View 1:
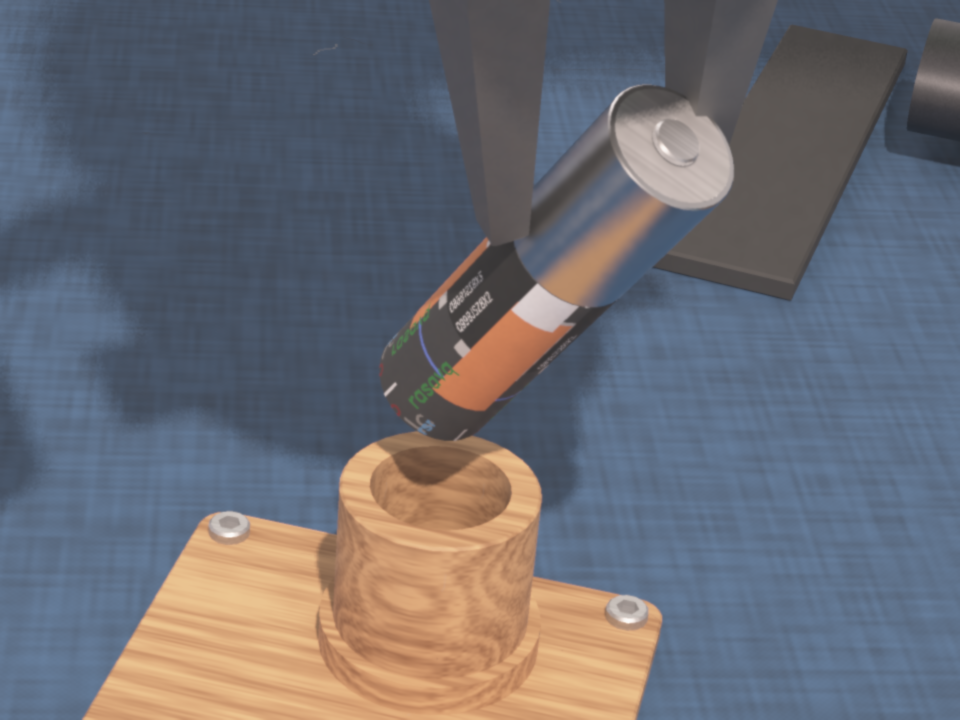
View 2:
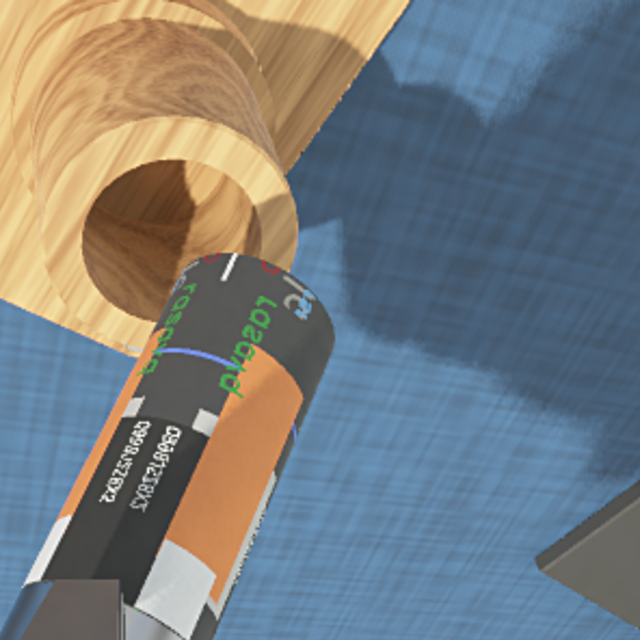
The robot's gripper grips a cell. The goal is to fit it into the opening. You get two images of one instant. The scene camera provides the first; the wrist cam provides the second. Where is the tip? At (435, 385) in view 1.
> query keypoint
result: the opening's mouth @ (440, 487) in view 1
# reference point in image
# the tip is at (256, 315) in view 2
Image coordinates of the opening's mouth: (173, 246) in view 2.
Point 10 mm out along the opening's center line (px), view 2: (186, 298)
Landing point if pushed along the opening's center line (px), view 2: (236, 248)
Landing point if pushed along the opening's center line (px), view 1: (429, 457)
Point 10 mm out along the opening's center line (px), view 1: (445, 430)
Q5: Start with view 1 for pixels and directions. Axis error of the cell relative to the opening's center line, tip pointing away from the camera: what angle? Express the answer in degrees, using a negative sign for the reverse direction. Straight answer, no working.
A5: 24
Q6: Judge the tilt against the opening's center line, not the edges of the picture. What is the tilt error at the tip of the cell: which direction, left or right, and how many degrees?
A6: Left, 25°
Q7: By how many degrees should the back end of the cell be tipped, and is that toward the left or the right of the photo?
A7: 25°, toward the left.
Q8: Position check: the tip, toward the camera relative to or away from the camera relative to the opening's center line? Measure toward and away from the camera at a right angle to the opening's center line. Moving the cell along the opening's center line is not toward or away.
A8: Away
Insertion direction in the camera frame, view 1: [-0.08, 0.84, 0.54]
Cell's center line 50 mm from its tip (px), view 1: (611, 207)
